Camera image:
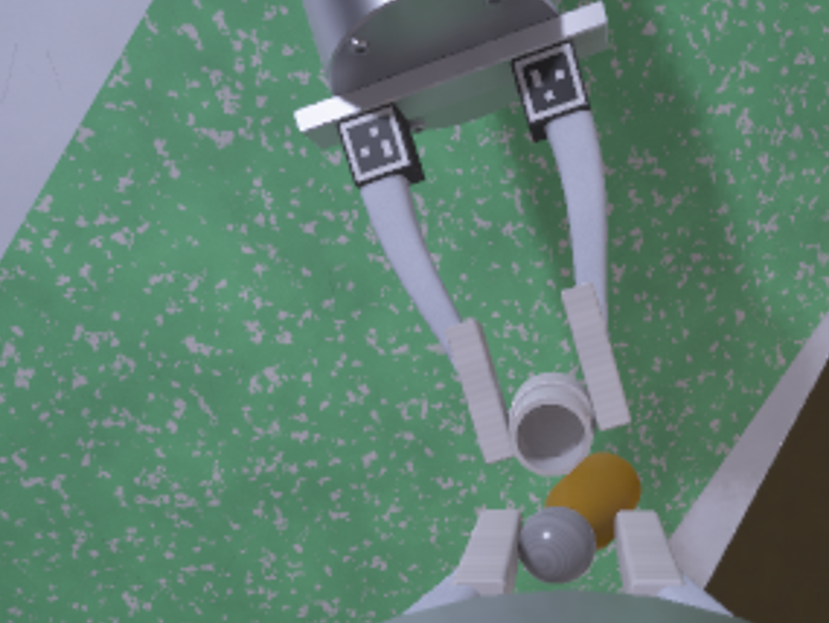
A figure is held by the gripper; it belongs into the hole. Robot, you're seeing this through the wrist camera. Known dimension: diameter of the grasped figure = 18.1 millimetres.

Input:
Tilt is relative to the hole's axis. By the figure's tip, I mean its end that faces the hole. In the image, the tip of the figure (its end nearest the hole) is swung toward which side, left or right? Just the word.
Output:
right

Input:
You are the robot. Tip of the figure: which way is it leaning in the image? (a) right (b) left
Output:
a

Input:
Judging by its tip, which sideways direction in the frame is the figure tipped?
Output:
Right

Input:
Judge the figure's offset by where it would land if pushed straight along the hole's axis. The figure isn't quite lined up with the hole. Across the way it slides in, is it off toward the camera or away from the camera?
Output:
away

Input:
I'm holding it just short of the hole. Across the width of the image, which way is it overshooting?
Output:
To the right.

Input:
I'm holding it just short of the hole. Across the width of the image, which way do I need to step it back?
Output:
To the left.

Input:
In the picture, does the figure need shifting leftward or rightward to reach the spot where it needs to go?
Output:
It needs shifting leftward.
